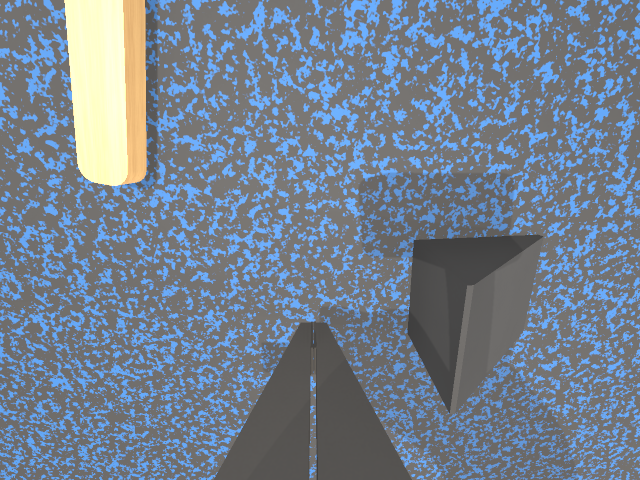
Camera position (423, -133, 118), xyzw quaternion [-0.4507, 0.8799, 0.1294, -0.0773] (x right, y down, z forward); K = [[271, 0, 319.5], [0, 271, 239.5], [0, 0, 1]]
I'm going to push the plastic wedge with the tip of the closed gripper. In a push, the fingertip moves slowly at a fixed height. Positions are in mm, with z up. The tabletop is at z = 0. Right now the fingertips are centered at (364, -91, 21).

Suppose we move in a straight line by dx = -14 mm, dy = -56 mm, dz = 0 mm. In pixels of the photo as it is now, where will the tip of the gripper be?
(446, 287)

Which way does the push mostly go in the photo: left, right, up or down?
right

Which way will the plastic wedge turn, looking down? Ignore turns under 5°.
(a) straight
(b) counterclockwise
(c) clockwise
c

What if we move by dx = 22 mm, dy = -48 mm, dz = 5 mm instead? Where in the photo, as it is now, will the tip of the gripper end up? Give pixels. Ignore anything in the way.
(386, 230)

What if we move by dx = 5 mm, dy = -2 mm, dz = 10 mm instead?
(309, 338)
